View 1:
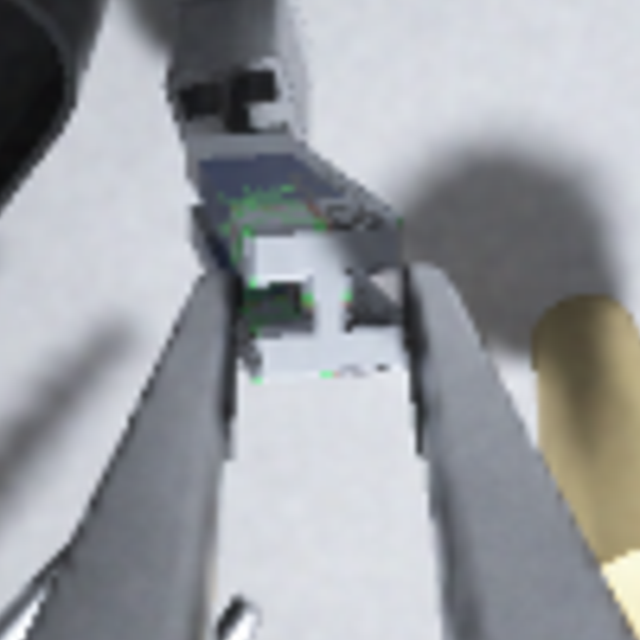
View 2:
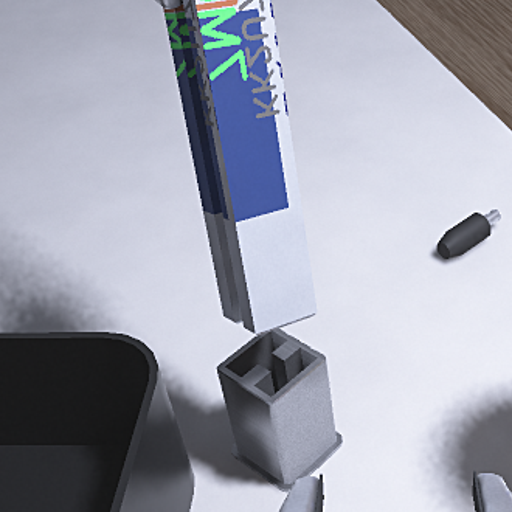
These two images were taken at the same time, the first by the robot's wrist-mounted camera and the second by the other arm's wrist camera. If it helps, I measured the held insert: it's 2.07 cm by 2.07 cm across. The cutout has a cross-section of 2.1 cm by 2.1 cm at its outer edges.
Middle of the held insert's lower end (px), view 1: x=237, y=185
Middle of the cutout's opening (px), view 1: x=237, y=121
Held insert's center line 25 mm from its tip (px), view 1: x=253, y=205
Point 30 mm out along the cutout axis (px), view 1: x=230, y=188
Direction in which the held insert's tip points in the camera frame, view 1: [-0.14, -0.07, 0.99]
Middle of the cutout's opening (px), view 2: x=271, y=362
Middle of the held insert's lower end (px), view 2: x=270, y=318
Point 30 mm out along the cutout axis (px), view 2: x=257, y=291
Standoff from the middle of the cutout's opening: 21.6 mm
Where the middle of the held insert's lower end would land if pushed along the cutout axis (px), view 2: x=279, y=367
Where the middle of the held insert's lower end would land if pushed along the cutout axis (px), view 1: x=241, y=137

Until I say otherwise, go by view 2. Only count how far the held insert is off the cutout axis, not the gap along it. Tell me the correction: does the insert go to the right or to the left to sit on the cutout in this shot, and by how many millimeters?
To the left, 2.3 millimeters

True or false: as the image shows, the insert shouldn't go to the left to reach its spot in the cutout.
False

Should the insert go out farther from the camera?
Yes

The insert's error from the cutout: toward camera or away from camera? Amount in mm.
Toward camera, 3.1 mm.

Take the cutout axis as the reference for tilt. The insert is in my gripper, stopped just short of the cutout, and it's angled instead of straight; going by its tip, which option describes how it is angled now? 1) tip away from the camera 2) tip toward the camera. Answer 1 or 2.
2

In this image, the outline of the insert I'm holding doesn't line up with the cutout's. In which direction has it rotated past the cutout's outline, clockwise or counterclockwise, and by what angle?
Clockwise, 12.9°.

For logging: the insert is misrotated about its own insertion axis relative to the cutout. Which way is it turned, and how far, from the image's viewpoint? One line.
clockwise 12.9 degrees

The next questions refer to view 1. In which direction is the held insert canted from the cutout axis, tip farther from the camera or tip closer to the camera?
Farther

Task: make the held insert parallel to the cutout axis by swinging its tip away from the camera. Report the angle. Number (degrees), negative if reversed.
-20.3
